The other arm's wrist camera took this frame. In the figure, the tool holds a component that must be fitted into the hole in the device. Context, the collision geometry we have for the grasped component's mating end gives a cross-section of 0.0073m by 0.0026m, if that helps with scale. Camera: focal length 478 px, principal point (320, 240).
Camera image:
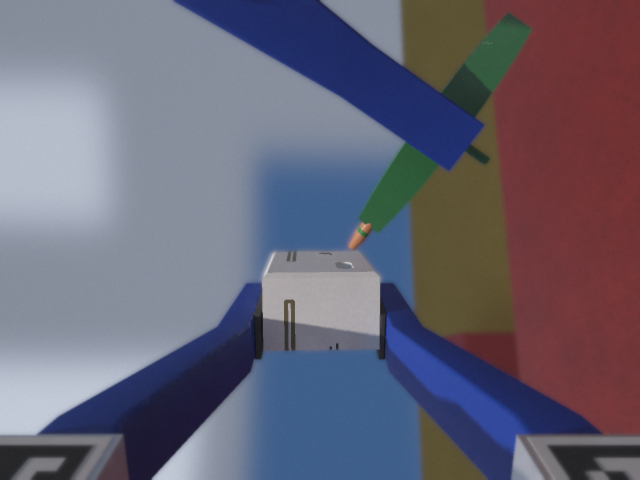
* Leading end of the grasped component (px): (351, 246)
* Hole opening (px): (344, 265)
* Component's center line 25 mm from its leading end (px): (420, 153)
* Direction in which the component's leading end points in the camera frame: [-0.54, 0.77, 0.33]
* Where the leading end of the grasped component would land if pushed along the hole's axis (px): (351, 262)
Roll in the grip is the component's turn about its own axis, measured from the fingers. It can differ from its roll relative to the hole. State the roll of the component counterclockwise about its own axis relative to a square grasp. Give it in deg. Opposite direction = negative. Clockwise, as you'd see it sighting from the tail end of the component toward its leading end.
-5.9
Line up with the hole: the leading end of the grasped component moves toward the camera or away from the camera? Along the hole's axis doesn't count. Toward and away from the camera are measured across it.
Toward
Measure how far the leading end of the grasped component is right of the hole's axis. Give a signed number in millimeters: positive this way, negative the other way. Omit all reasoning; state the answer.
1.7
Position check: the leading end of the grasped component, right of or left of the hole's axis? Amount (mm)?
1.7 mm right
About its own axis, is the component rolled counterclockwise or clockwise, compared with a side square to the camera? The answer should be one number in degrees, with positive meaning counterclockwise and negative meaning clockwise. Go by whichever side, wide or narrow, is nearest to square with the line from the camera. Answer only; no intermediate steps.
3.9
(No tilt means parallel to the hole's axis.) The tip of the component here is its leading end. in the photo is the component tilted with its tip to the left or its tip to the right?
left
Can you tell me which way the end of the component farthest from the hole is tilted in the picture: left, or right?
Right
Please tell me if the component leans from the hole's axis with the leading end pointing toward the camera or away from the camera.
Away
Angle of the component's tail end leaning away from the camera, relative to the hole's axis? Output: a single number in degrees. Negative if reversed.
-13.8
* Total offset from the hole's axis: 4.3 mm
